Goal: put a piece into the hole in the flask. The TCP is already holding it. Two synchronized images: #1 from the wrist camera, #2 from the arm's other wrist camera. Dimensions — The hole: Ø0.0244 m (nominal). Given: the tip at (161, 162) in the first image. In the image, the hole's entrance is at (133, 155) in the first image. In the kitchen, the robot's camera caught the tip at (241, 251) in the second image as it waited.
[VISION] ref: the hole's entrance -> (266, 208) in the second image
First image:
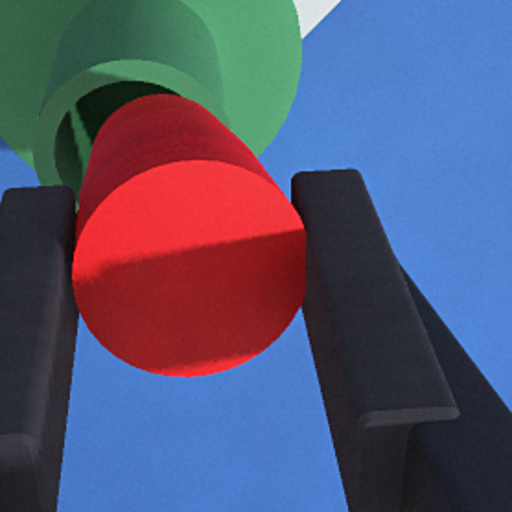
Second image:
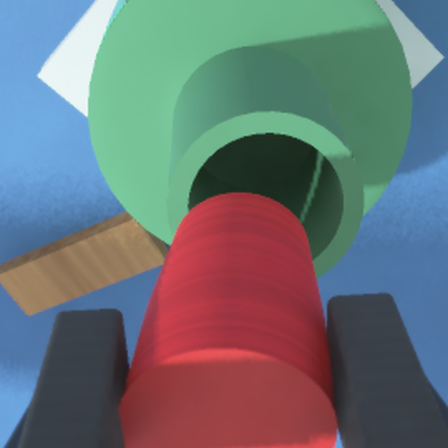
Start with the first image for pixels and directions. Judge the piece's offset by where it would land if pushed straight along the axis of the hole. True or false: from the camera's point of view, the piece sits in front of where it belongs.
True
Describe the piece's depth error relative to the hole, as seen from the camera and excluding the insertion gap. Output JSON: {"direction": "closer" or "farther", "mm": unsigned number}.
{"direction": "closer", "mm": 3.2}
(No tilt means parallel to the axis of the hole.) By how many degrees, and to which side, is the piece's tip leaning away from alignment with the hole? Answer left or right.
5 degrees, left
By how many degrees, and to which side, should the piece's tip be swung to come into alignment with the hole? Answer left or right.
5 degrees, right
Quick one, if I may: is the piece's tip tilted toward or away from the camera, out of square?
Away
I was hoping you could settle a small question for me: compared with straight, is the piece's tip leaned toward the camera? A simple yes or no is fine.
No
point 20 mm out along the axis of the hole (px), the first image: (130, 220)
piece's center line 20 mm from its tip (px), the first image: (176, 215)
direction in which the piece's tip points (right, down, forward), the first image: [-0.14, -0.37, 0.92]
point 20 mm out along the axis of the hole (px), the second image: (276, 269)
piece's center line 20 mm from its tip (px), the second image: (234, 338)
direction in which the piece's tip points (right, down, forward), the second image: [0.04, -0.64, 0.77]
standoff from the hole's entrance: 8.7 mm
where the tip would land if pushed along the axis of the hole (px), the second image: (238, 226)
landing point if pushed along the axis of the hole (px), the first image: (161, 137)
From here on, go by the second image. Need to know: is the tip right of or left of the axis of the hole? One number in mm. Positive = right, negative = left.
-4.6
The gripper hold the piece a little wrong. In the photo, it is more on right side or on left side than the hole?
Left side
